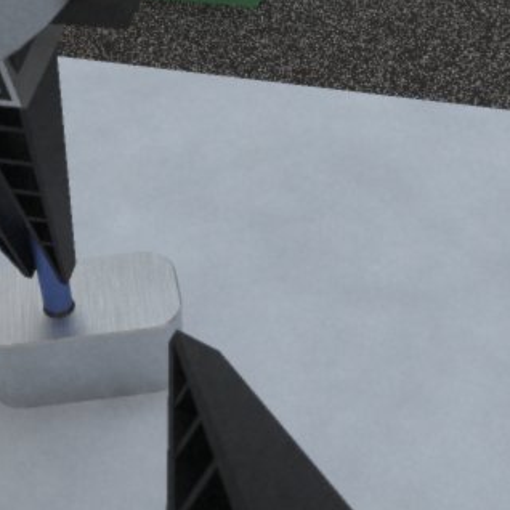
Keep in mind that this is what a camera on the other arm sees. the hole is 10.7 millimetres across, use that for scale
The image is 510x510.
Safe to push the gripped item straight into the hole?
Yes. It's lined up and straight, so guide it straight in.
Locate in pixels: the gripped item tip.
(57, 301)
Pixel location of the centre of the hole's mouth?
(59, 306)
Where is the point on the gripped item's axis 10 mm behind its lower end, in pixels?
(53, 280)
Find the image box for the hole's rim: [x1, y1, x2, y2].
[43, 294, 75, 318]
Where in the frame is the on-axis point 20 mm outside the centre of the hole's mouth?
(50, 262)
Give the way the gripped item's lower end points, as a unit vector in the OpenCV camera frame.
[0.08, 0.70, 0.71]
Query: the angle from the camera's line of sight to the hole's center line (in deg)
44
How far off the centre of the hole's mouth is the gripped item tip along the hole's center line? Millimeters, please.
2.4 mm
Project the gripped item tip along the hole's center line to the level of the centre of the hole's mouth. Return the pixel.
(58, 306)
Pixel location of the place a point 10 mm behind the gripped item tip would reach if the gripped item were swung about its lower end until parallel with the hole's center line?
(53, 280)
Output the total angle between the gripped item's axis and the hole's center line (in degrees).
0
